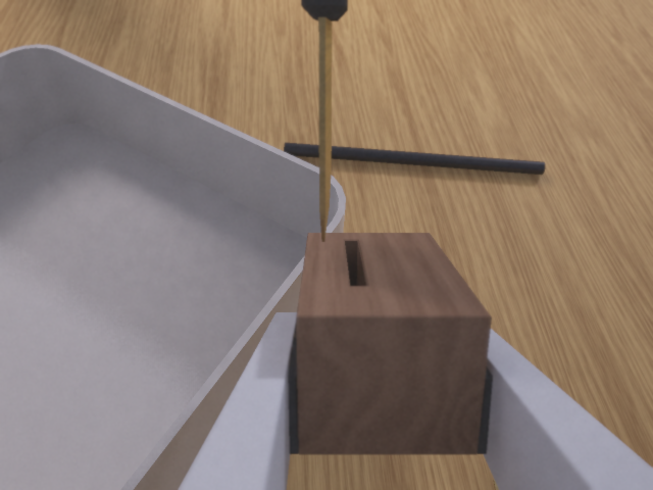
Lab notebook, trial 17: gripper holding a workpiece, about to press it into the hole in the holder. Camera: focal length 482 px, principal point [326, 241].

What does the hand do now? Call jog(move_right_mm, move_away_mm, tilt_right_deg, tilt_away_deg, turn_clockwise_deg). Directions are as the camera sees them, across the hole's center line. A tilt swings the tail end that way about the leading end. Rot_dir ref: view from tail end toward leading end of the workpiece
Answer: jog(6.3, -4.6, 0, 6, -3)
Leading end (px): [325, 222]
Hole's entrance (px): [354, 259]
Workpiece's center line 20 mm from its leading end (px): [326, 132]
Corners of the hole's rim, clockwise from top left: [344, 239], [357, 239], [367, 285], [350, 285]
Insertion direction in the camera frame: [0.00, 0.96, 0.29]
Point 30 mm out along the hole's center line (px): [356, 117]
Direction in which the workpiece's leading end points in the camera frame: [0.00, 0.92, 0.39]
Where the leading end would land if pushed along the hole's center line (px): [325, 252]
